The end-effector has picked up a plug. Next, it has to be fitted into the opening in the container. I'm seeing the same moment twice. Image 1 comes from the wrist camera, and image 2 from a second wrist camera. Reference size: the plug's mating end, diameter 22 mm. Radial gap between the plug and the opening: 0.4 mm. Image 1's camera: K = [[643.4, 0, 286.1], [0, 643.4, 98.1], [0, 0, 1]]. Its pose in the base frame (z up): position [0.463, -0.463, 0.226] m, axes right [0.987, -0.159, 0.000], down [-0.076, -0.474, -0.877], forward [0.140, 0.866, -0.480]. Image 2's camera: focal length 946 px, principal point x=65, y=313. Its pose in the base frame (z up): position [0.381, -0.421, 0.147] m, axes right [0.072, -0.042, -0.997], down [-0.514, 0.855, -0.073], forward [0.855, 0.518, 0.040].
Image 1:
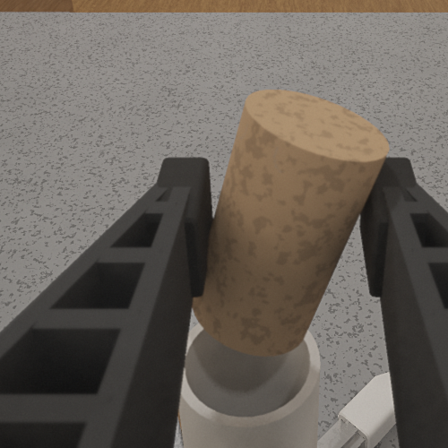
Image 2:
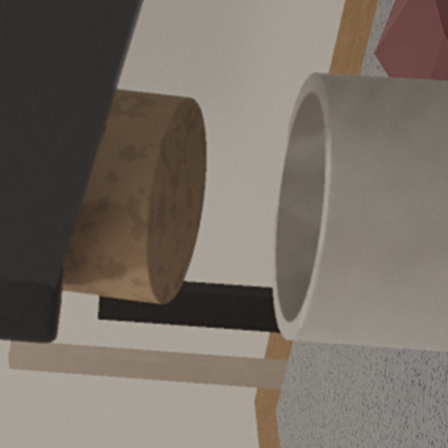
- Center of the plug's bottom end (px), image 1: x=250, y=310
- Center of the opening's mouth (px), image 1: x=247, y=360
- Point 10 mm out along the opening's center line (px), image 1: x=246, y=320
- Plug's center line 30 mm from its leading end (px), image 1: x=303, y=162
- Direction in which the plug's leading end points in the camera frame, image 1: [-0.30, 0.89, 0.34]
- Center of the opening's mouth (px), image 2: x=297, y=208
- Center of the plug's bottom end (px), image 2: x=179, y=202
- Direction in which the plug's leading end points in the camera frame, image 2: [0.92, 0.16, -0.35]
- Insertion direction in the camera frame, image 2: [1.00, 0.07, -0.04]
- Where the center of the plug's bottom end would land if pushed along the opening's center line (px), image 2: x=295, y=210
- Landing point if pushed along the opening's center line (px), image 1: x=251, y=356
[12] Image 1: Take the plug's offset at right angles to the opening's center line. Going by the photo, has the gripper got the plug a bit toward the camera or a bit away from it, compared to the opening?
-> A bit away from the camera, 0.6 mm.
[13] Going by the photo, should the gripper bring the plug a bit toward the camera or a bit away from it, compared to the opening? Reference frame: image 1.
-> A bit toward the camera, 0.6 mm.
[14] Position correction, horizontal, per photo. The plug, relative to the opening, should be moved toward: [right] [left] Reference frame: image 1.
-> Left
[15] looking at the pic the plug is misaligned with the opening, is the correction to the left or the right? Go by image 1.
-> to the left
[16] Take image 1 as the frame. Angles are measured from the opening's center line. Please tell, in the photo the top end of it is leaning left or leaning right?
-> right
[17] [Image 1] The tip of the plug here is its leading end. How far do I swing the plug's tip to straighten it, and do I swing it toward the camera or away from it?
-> 7°, away from the camera
